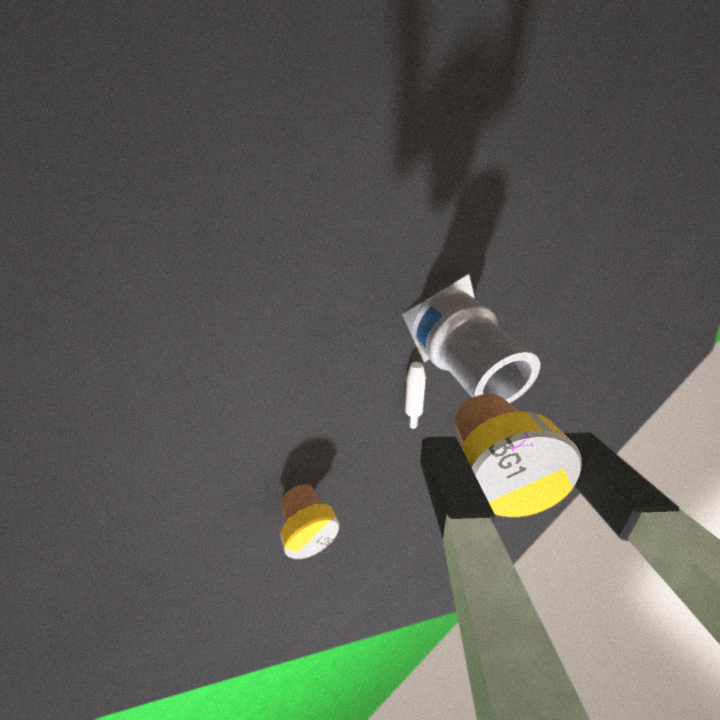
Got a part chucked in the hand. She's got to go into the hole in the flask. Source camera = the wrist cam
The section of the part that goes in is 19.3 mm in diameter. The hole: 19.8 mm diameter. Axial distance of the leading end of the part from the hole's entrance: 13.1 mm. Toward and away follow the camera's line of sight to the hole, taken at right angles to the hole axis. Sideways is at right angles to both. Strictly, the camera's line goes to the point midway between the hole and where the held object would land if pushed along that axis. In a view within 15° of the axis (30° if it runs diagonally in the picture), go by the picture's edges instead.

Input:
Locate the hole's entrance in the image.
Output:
(507, 382)
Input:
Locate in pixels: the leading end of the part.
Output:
(483, 418)
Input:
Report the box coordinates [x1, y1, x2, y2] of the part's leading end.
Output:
[454, 393, 511, 440]
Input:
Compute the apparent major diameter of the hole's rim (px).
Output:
57 px
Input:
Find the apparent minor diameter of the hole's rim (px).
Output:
30 px
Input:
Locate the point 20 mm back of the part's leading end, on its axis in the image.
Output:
(515, 464)
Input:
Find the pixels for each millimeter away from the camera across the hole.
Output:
1.5
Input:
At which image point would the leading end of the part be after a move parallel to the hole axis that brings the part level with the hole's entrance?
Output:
(460, 390)
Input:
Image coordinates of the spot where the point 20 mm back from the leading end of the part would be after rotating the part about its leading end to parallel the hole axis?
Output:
(528, 473)
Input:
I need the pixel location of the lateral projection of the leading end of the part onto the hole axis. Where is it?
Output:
(533, 407)
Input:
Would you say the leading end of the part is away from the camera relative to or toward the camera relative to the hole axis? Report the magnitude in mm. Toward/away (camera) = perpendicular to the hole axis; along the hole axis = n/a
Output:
toward, 14 mm
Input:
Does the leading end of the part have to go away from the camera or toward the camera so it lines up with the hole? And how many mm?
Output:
away, 14 mm
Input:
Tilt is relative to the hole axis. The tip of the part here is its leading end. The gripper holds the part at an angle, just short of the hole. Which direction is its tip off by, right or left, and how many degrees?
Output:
Right, 2 degrees
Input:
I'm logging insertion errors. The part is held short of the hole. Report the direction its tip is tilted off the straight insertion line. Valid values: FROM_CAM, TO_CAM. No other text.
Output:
FROM_CAM
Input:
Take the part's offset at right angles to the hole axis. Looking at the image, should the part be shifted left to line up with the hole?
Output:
No
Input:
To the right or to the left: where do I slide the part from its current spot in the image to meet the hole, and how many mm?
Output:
To the right, 14 mm
